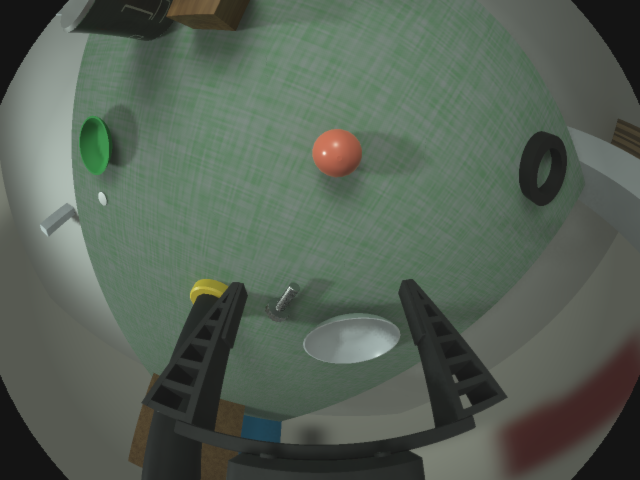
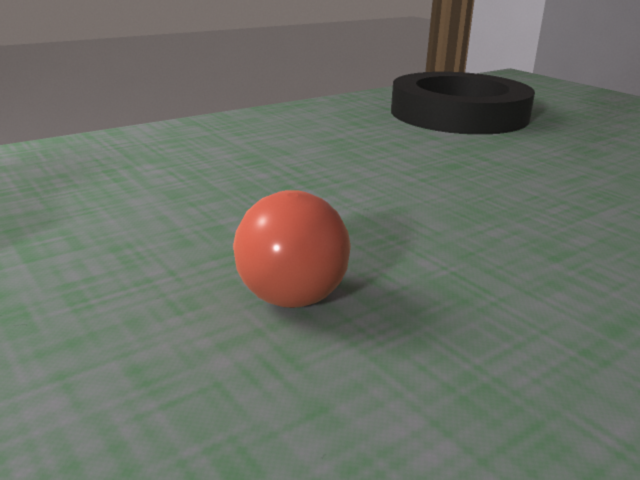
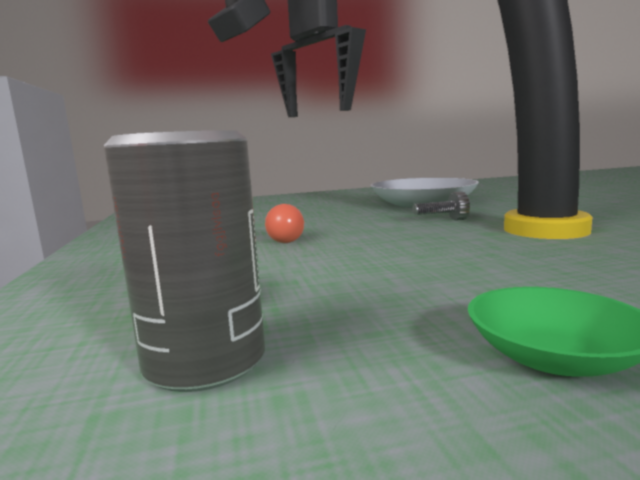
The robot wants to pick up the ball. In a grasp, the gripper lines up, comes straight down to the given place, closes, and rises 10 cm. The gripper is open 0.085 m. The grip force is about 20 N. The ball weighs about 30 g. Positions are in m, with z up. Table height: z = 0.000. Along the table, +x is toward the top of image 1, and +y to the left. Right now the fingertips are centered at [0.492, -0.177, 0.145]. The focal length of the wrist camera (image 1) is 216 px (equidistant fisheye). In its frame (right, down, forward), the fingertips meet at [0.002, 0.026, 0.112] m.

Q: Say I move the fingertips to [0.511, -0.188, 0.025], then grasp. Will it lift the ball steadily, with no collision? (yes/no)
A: no

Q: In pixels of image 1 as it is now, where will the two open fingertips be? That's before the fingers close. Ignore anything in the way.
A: [289, 181] and [377, 180]
